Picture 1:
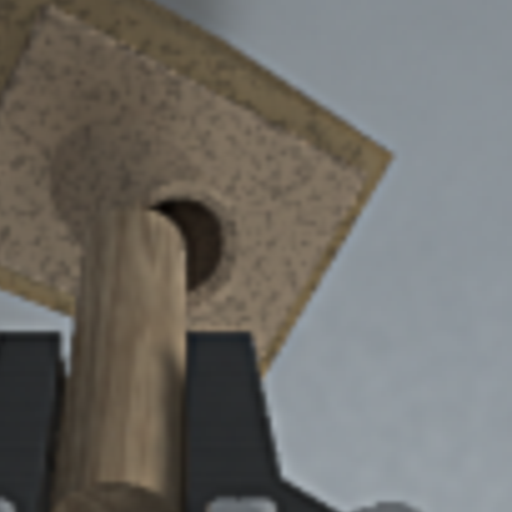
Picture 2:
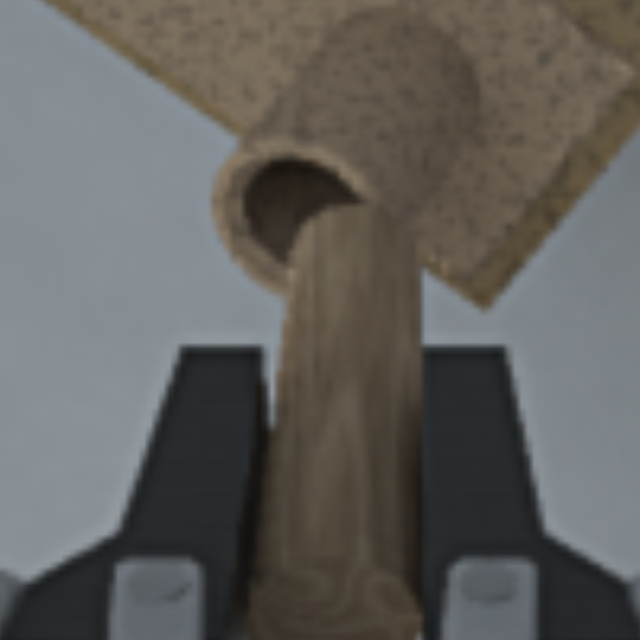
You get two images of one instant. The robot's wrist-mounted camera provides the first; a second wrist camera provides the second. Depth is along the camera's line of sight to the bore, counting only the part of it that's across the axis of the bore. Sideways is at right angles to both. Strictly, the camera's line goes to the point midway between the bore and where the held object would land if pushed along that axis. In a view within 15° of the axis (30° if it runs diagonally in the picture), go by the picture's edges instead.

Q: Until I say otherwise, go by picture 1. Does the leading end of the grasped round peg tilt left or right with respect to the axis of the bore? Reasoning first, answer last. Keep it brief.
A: Leading end at x=133, y=253
50 mm back along its center line: x=121, y=454
If it were straight, that would be at x=257, y=408
The difference has a component of 130.3 px left
At about 8.2 px/mm, that's 130.3 / 8.2 = 15.9 mm
Its tail end leans asin(15.9 / 50) = 19° that way, so its leading end points right
Final answer: Right
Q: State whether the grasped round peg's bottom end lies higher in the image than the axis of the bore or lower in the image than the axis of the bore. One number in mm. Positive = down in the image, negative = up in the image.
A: -1.9
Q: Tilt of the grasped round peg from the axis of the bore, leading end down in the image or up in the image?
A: Up
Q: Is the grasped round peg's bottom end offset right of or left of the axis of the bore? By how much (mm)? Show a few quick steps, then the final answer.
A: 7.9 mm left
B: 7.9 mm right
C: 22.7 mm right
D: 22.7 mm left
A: Leading end at x=133, y=253, bore at x=178, y=252
Gap along the axis ≈ 2.7 mm
Pushed straight in, it lands at x=128, y=247
Its miss has a component of 50.5 px left
Scale that way ≈ 6.41 px/mm
Offset = 50.5 / 6.41 = 7.9 mm
Final answer: A
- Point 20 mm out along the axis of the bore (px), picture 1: x=224, y=304
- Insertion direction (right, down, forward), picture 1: [-0.32, -0.47, 0.82]
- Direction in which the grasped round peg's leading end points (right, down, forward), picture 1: [0.00, -0.58, 0.82]
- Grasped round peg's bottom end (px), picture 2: x=356, y=262
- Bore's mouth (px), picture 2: x=300, y=225
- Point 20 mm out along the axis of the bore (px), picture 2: x=233, y=320
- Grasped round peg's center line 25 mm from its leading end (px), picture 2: x=349, y=377
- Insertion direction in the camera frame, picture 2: [0.32, -0.62, 0.72]
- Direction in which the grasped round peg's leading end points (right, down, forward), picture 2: [0.00, -0.58, 0.82]
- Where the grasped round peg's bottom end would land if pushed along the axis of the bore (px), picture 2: x=363, y=250
